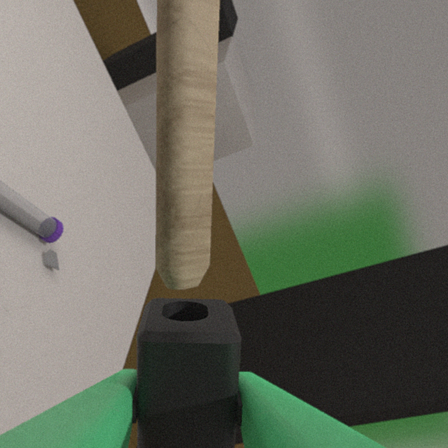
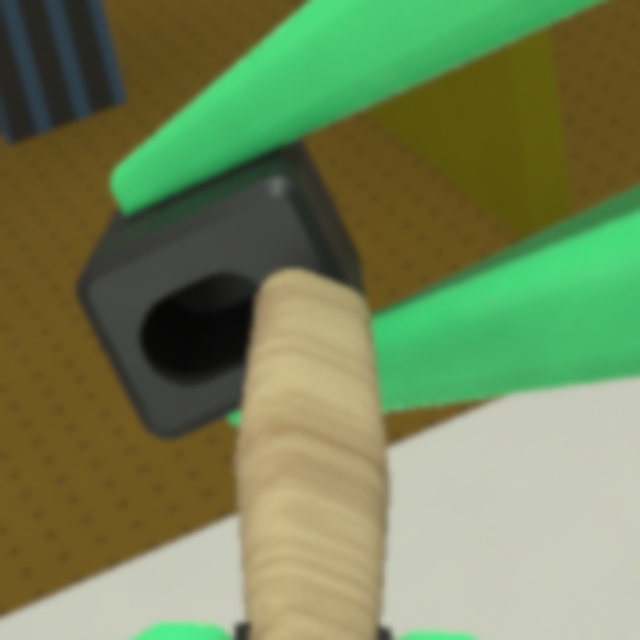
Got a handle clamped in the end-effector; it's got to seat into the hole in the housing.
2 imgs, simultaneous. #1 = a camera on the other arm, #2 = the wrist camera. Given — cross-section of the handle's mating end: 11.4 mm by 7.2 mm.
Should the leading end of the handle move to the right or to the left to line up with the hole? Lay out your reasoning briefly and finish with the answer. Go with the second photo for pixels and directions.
Leading end at [313, 305], hole at [206, 329]
Gap along the axis ≈ 8.9 mm
Pushed straight in, it lands at [314, 286]
Its miss has a component of 107.3 px to the right
Scale that way ≈ 9.73 px/mm
Offset = 107.3 / 9.73 = 11.0 mm
=> left

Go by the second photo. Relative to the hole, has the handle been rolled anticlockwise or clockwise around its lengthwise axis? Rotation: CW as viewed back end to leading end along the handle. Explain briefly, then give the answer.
Across its leading end, its midline runs from [281, 292] to [345, 318]
Matched to the hole, that would run from [282, 319] to [345, 290]
So it's rolled about 48° clockwise
=> clockwise

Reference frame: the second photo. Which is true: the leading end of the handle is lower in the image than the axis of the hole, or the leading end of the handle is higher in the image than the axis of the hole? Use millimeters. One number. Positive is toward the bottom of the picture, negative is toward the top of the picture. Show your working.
Leading end at [313, 305], hole at [206, 329]
Gap along the axis ≈ 8.9 mm
Pushed straight in, it lands at [314, 286]
Its miss has a component of 43.4 px toward the top of the picture
Scale that way ≈ 9.5 px/mm
Offset = 43.4 / 9.5 = 4.6 mm
=> -4.6
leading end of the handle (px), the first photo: [182, 285]
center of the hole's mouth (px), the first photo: [185, 310]
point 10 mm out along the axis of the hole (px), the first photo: [186, 266]
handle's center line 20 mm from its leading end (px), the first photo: [184, 179]
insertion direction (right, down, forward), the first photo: [-0.02, 0.96, 0.27]
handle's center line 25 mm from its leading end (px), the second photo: [313, 368]
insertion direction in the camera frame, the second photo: [0.01, -0.20, 0.98]
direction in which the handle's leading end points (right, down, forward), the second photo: [0.01, -0.20, 0.98]
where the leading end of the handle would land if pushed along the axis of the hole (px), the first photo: [181, 329]
